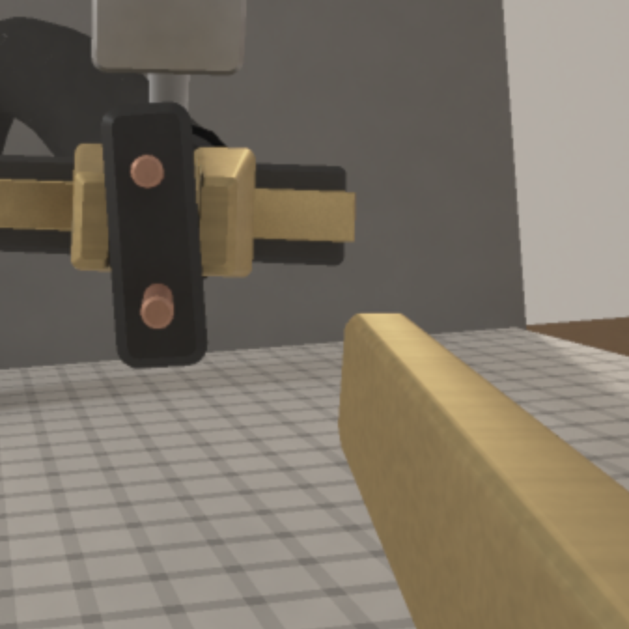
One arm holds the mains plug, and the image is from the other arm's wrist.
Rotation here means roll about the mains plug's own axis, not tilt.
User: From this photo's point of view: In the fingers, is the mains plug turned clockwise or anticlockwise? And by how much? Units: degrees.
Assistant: 6.1 degrees anticlockwise
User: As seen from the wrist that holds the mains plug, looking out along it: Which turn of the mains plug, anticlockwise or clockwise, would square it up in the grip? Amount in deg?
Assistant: 6.1 degrees anticlockwise
